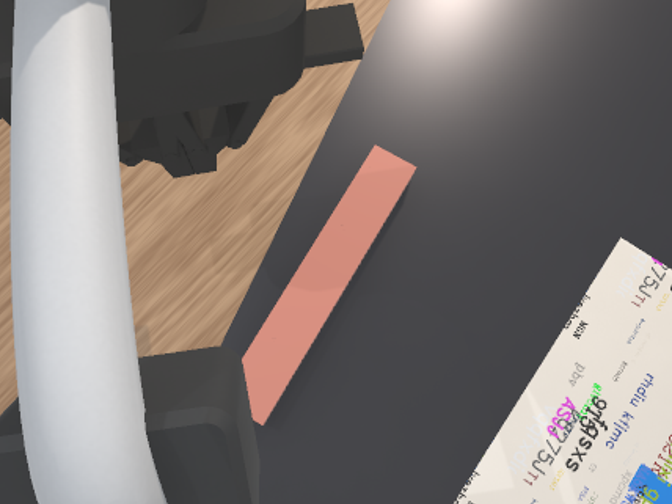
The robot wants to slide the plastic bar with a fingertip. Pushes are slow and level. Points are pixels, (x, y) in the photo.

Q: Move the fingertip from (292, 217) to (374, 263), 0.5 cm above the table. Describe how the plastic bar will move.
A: It slides, and turns clockwise by about 35° (seen from above).
